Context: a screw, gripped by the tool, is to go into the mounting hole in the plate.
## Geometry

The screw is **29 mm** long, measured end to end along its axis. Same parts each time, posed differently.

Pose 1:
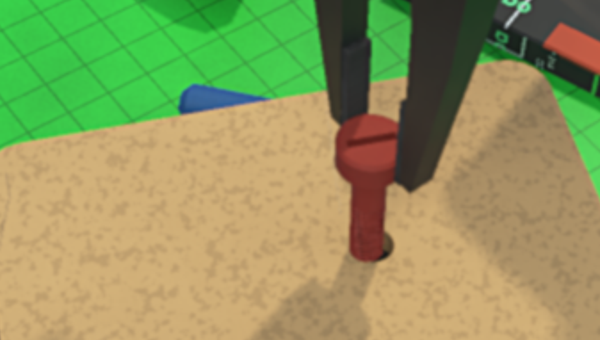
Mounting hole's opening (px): (373, 245)
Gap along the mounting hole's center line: 0.2 mm

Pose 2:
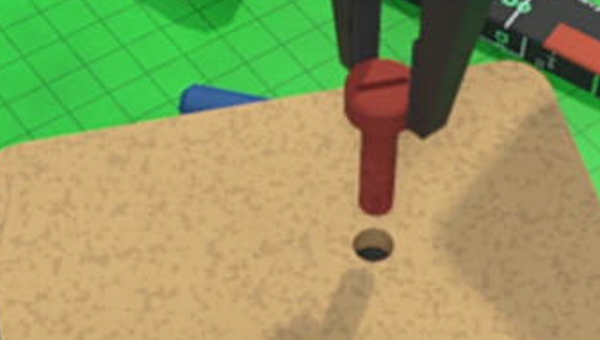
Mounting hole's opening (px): (373, 245)
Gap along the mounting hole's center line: 12.0 mm

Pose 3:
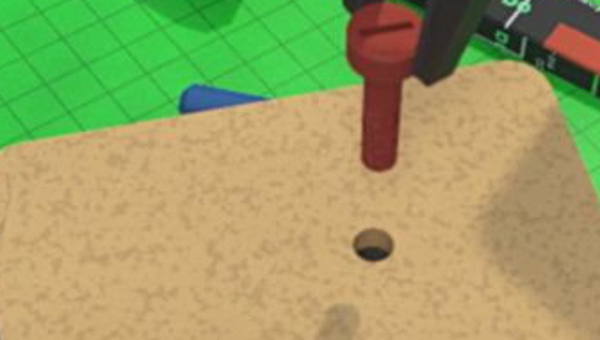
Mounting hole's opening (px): (373, 245)
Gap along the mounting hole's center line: 23.4 mm

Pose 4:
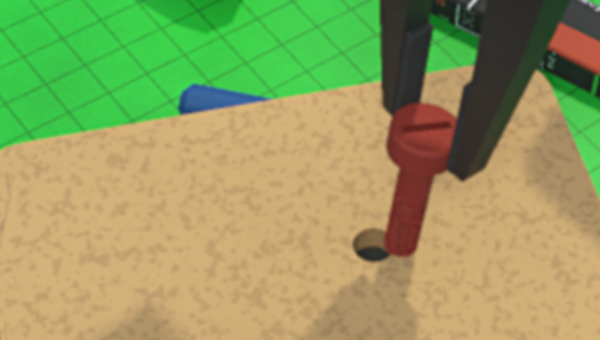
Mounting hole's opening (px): (373, 245)
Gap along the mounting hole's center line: 1.7 mm

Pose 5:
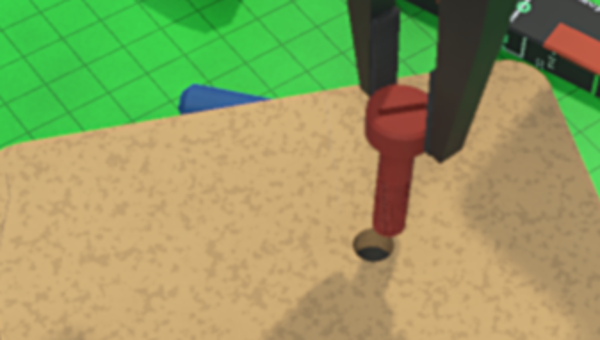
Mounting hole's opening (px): (373, 245)
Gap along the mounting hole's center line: 3.3 mm

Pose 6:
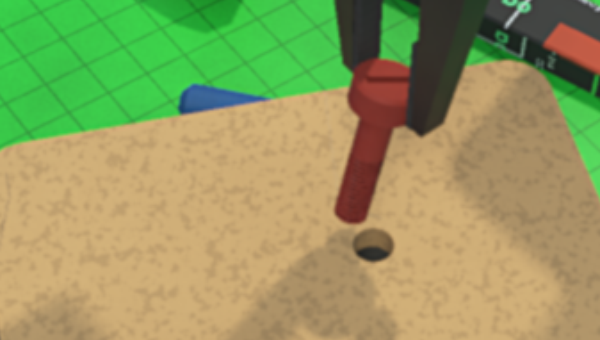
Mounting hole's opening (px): (373, 245)
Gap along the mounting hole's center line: 4.8 mm

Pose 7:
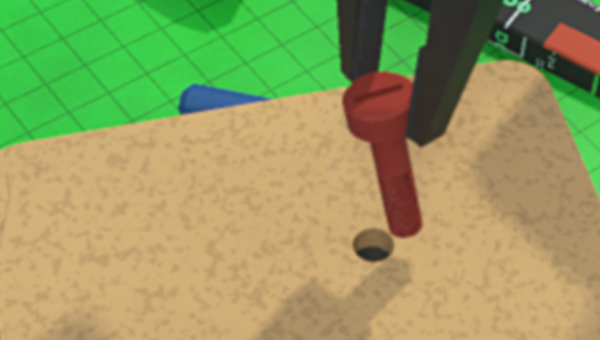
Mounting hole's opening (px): (373, 245)
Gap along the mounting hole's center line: 7.1 mm
